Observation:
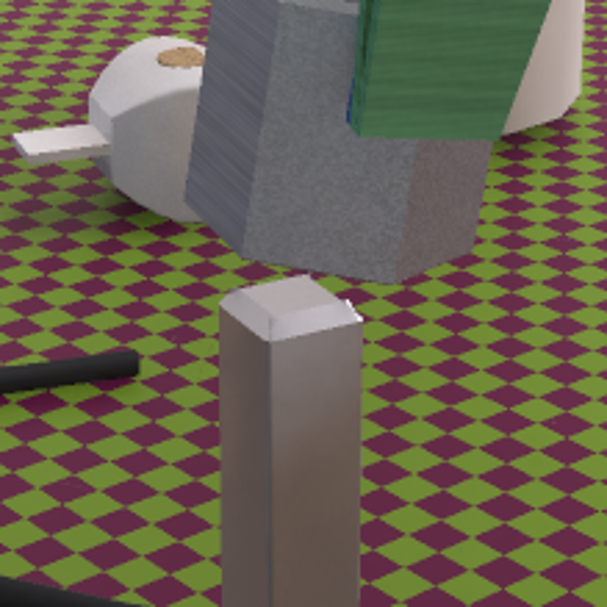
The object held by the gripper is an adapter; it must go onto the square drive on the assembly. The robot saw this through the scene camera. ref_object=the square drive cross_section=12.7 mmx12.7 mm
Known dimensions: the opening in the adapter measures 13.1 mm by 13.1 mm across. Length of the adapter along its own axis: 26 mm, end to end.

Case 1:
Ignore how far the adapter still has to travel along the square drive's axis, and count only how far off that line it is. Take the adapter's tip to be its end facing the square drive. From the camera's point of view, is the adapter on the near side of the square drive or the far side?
The near side.

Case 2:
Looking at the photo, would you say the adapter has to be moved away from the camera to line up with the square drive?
Yes

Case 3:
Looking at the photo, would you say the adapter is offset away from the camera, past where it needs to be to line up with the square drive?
No

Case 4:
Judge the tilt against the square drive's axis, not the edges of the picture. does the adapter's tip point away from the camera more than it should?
no

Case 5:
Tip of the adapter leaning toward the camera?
Yes

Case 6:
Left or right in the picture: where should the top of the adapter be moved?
Left

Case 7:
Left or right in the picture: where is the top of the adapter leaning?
Right

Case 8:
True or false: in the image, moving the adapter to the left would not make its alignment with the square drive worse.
True

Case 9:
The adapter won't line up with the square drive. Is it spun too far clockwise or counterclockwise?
It's spun 4.4° too far clockwise.
